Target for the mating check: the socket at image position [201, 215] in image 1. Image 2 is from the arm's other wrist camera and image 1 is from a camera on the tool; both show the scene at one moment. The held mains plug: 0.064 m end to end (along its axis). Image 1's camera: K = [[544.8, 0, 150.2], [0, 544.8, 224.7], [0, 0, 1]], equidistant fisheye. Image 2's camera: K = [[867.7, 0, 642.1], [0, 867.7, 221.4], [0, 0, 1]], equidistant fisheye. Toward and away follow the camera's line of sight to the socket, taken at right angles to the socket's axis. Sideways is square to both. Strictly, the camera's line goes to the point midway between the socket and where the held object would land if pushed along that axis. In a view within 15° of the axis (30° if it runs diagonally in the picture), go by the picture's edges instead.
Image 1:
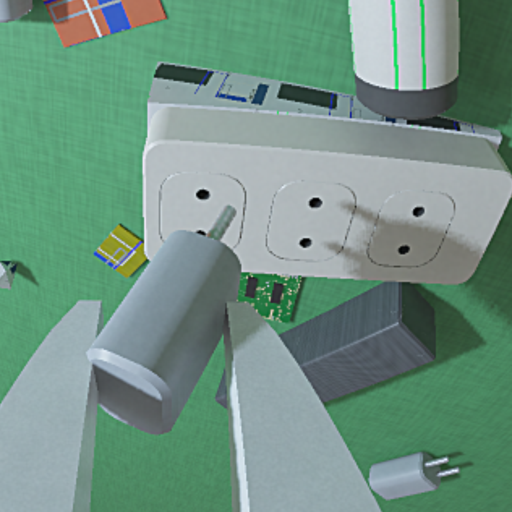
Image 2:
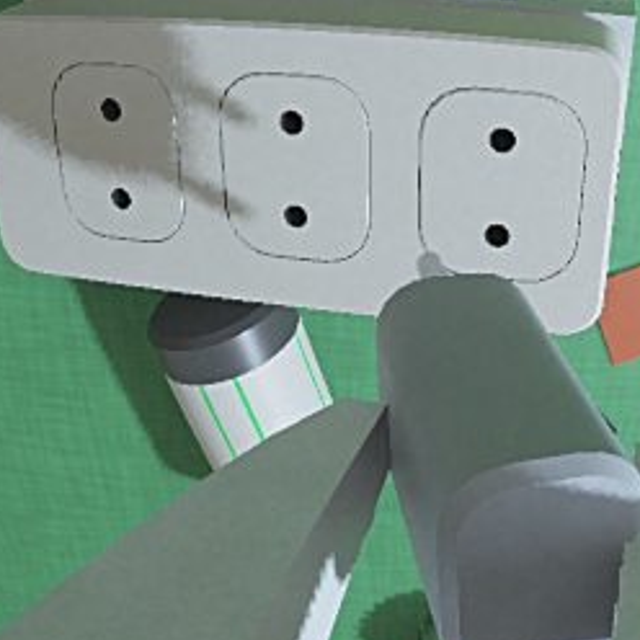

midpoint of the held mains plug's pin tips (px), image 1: (228, 232)
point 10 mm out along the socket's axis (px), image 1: (200, 234)
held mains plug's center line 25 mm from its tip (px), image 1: (194, 289)
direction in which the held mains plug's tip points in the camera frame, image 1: [0.47, -0.63, 0.62]
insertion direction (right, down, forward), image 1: [0.12, -0.65, 0.75]
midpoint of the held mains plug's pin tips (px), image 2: (429, 314)
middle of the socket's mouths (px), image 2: (499, 189)
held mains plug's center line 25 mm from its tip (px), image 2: (461, 396)
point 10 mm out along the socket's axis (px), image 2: (492, 211)
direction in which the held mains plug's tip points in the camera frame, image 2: [-0.39, -0.37, 0.84]
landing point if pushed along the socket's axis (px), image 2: (451, 250)
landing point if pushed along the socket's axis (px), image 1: (228, 187)

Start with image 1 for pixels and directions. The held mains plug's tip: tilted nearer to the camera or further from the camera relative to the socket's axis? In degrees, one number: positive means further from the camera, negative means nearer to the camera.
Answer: -3

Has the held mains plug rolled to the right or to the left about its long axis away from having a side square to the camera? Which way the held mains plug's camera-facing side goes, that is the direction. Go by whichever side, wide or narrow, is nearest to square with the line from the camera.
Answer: left

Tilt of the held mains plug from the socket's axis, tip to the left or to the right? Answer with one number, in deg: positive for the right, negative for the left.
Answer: 21

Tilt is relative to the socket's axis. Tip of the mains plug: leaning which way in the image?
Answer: Right

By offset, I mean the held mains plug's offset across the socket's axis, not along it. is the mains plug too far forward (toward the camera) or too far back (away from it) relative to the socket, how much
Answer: too far forward, 13 mm
